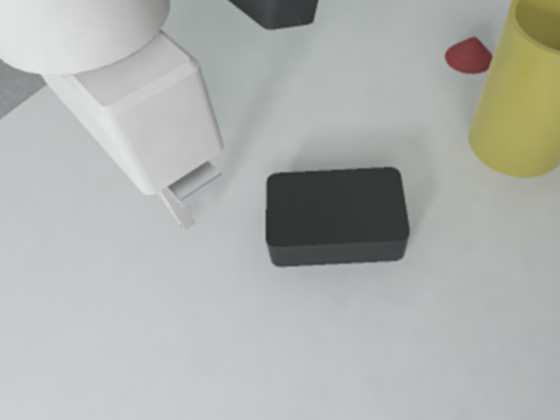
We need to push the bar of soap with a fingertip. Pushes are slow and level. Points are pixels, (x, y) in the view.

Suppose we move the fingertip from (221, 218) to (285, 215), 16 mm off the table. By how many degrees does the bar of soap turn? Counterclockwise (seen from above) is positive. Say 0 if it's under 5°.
0
